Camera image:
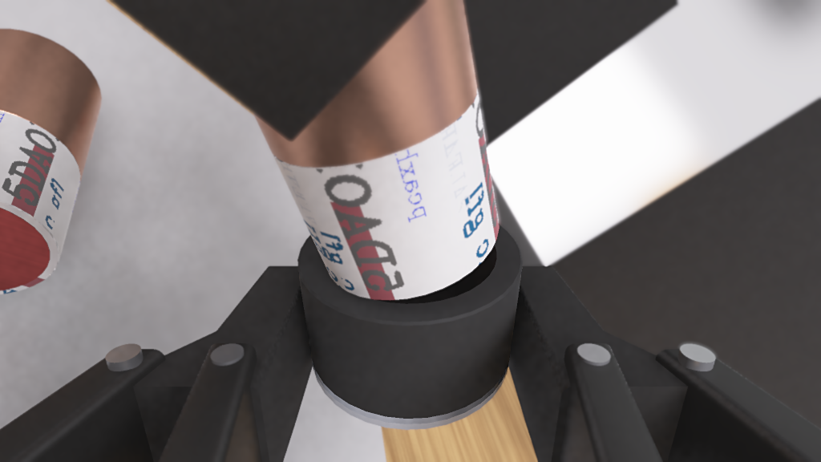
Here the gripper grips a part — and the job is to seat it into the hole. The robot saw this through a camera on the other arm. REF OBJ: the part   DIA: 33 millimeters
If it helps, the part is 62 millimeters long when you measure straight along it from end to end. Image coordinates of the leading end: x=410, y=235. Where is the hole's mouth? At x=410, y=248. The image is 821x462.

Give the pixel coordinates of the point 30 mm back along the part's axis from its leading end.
x=362, y=82

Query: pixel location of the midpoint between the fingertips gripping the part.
x=266, y=2

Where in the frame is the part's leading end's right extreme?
x=498, y=218

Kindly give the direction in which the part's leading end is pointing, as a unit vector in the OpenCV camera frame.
[0.24, 0.77, 0.59]

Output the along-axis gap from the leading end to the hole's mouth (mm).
4.2 mm

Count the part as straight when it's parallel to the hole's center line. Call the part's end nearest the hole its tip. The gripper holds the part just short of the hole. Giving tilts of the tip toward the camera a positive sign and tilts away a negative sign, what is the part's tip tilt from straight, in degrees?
-7°

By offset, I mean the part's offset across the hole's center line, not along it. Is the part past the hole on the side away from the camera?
No

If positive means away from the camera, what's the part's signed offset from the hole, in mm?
-2.1 mm

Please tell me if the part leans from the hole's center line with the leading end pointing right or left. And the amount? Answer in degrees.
right, 13 degrees

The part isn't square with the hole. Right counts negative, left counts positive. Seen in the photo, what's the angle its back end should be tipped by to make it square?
-13°
